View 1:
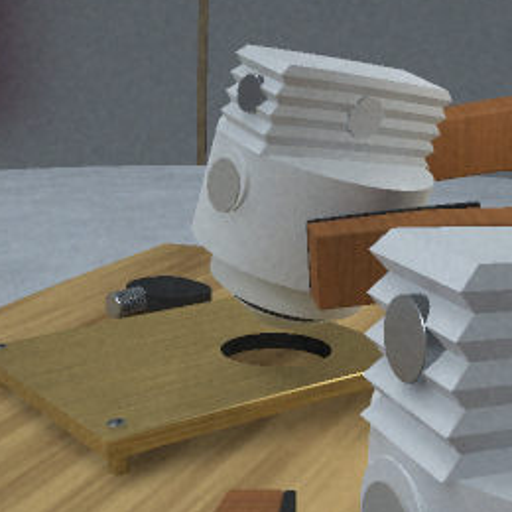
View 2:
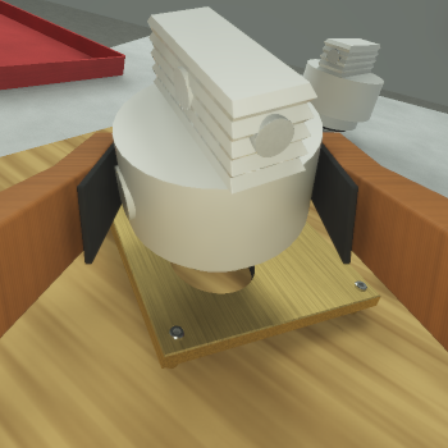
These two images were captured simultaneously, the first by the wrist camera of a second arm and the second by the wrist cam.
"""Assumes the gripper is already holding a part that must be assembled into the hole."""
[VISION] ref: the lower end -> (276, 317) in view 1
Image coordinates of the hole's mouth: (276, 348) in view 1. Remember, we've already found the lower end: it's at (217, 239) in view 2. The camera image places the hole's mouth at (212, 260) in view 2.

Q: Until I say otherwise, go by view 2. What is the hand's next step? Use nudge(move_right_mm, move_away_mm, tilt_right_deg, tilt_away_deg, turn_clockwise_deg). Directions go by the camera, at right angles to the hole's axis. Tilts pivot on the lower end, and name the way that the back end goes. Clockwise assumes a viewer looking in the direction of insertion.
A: nudge(0.0, 0.0, 9, 14, 0)
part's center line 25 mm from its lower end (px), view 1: (300, 236)
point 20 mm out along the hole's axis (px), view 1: (277, 280)
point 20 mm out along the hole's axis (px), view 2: (224, 215)
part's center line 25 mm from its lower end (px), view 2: (217, 187)
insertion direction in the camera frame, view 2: [-0.20, 0.89, 0.40]
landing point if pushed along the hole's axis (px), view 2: (212, 260)
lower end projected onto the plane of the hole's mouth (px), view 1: (276, 348)
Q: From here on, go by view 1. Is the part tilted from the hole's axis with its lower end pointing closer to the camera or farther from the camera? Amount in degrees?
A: 9 degrees farther
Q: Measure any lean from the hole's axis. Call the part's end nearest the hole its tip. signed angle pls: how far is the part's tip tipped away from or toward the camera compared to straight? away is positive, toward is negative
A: +9°
